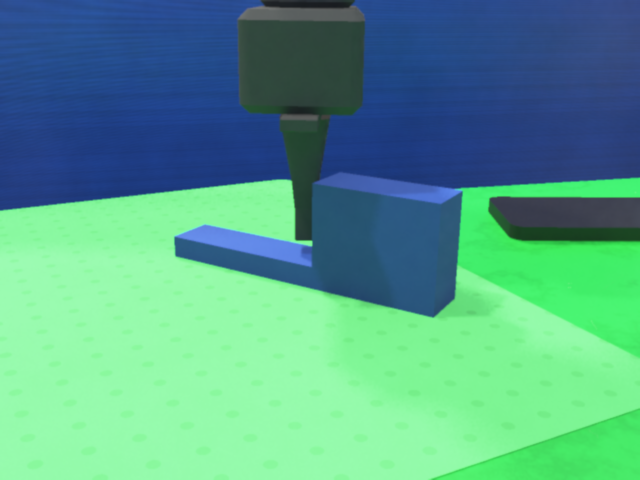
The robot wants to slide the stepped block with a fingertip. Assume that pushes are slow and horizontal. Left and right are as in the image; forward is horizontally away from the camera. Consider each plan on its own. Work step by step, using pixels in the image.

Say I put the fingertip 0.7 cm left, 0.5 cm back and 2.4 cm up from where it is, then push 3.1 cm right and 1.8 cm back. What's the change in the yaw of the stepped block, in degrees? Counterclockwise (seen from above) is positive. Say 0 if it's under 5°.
Center of mass: (352, 244)
Path: (293, 195) to (353, 205)
The line of the push goes through the center of mass.
That leaves almost no lever to turn it.
Answer: 0

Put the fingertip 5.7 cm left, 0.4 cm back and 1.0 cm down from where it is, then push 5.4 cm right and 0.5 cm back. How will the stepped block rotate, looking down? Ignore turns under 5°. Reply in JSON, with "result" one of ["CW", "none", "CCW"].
Center of mass: (352, 244)
Path: (201, 254) to (300, 259)
Looking along the push, its line passes 1.2 cm left of the center of mass.
Pushing on the left turns it clockwise.
Answer: {"result": "CW"}

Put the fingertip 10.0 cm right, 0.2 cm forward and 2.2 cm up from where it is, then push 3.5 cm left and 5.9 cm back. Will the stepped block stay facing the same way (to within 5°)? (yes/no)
Center of mass: (352, 244)
Path: (491, 199) to (442, 232)
Looking along the push, its line passes 5.2 cm left of the center of mass.
Pushing on the left turns it clockwise.
Answer: no

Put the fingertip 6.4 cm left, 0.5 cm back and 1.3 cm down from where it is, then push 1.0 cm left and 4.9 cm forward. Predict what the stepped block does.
Center of mass: (352, 244)
Path: (187, 259) to (185, 232)
Looking along the push, its line passes 8.3 cm left of the center of mass.
Pushing on the left turns it clockwise.
Answer: It slides, and turns clockwise by about 10° (seen from above).

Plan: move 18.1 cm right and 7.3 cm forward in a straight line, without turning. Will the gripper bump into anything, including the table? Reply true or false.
Path of the gripper's tip: (305, 236) to (591, 203)
Height above the table: 2.0 cm to 2.0 cm
After 0.9 cm, a finger hits the stepped block at (334, 174).
Answer: true
